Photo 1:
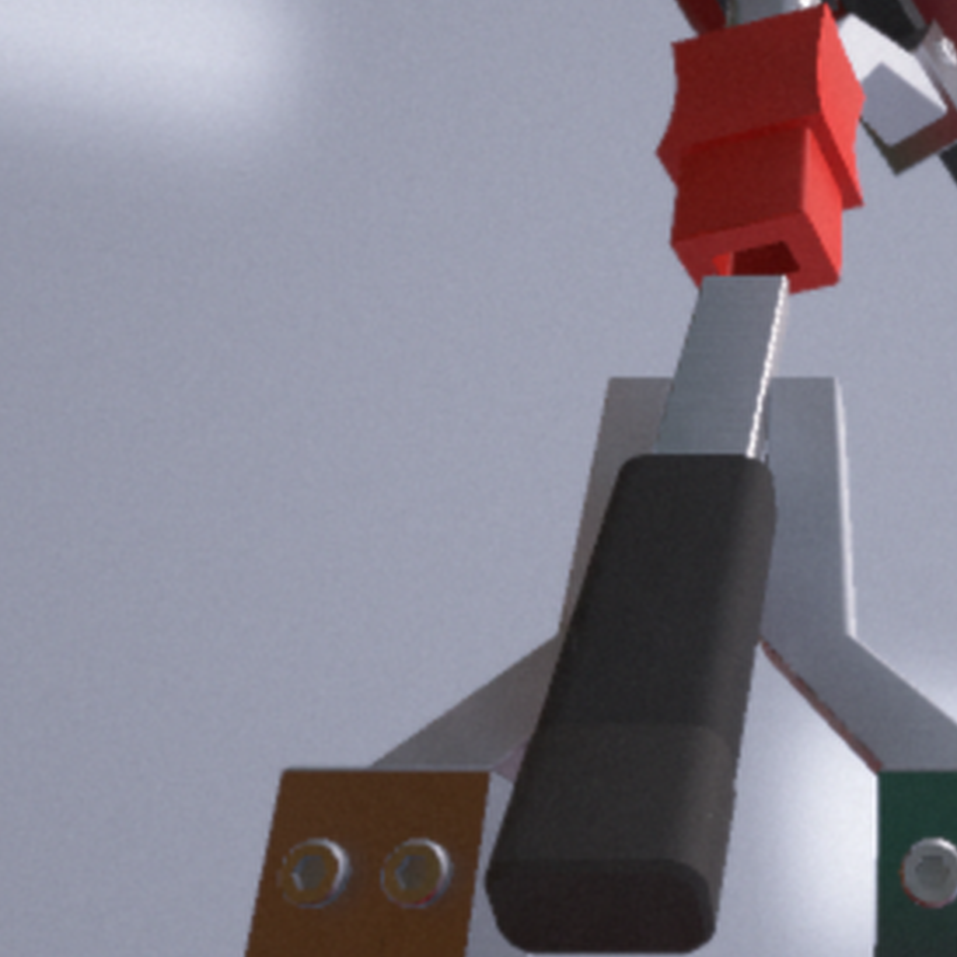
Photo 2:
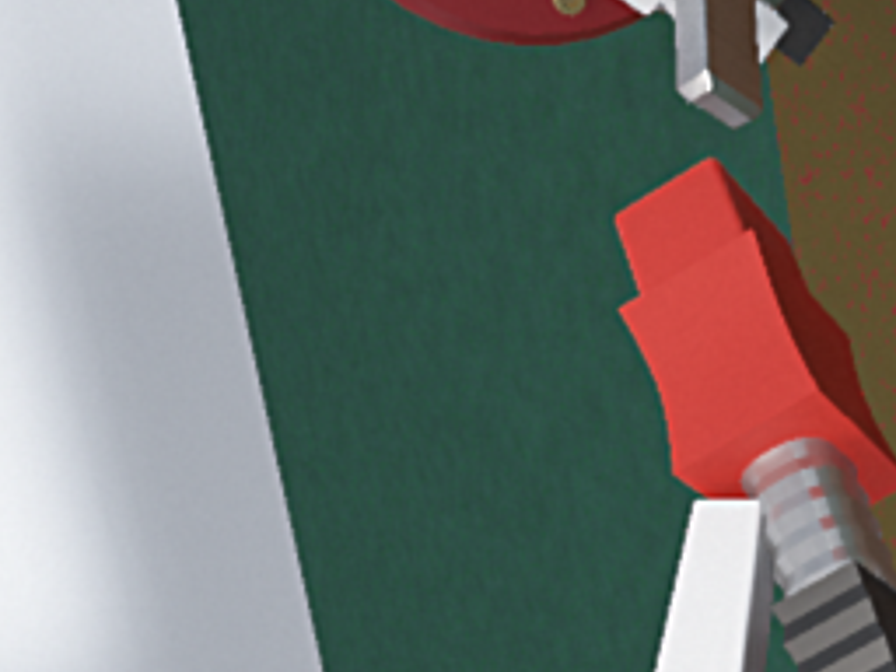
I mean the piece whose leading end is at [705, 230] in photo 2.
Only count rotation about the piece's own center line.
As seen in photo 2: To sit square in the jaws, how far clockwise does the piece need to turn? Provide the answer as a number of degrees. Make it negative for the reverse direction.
18.8
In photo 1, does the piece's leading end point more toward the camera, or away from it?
toward
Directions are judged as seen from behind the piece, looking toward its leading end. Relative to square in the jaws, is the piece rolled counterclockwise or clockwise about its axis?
counterclockwise
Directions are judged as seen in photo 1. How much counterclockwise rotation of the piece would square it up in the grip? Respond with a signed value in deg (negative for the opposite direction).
18.8
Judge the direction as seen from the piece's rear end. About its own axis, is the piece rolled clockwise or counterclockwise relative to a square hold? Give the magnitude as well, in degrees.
counterclockwise, 18.8°
